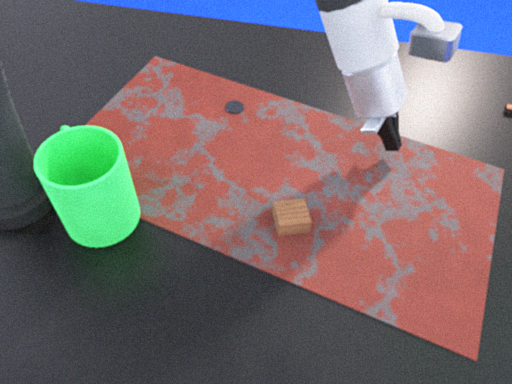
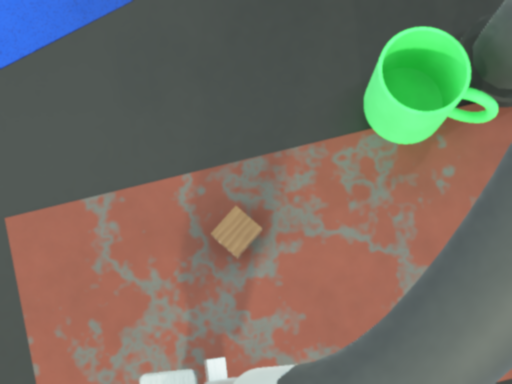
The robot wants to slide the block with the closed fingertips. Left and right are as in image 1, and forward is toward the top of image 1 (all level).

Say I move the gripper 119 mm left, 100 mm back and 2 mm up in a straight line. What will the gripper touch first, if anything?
The block
